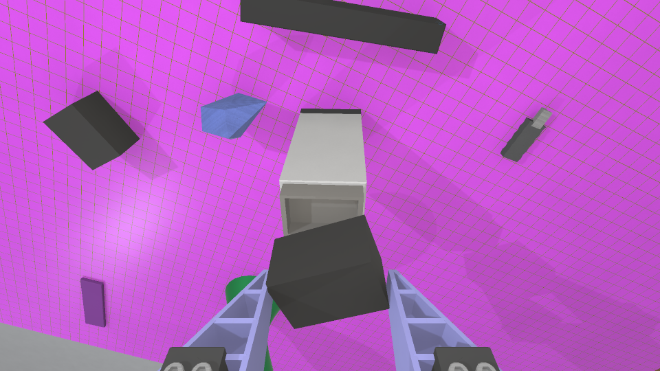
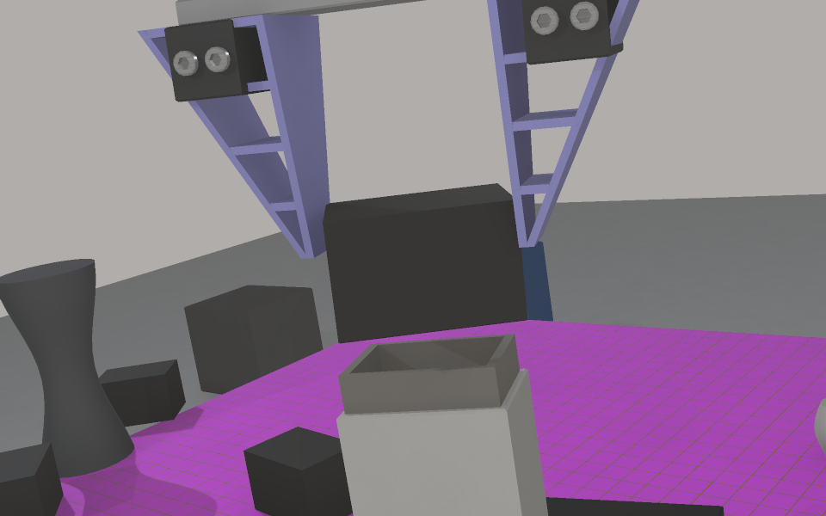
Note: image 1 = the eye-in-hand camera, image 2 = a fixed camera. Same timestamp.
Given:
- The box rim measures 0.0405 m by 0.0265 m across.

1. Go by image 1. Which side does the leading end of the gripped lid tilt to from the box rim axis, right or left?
left
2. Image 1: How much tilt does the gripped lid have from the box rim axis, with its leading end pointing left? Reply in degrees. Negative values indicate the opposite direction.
3
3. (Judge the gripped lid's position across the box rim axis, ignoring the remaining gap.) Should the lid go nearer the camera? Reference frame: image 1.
Yes
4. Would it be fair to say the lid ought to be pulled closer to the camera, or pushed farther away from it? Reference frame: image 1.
pulled
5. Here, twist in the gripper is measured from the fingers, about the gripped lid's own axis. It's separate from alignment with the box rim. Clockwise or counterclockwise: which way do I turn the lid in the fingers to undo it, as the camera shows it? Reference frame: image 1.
clockwise
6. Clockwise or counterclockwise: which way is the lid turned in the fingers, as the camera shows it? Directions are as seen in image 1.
counterclockwise
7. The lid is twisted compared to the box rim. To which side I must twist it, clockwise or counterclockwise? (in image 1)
Clockwise
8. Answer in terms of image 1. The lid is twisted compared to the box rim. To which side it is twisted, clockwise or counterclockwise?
Counterclockwise
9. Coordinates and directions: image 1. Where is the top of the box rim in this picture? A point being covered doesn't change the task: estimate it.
(321, 217)
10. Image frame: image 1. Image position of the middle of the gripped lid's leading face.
(329, 248)
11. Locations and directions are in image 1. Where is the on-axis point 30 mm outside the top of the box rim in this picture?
(317, 263)
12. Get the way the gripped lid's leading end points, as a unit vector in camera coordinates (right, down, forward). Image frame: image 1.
[0.00, -0.56, 0.83]
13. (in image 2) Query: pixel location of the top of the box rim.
(428, 354)
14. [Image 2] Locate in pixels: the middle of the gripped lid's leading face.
(428, 315)
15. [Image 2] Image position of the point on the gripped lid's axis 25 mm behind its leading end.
(417, 215)
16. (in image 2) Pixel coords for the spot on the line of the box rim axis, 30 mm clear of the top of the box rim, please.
(410, 241)
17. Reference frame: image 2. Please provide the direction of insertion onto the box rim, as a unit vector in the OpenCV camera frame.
[0.15, 0.97, 0.19]
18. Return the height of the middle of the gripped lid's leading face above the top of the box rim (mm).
12.7 mm
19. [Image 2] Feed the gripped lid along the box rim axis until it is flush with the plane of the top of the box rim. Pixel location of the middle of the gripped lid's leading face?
(436, 364)
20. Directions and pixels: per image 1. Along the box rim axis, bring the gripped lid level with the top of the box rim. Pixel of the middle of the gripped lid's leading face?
(330, 231)
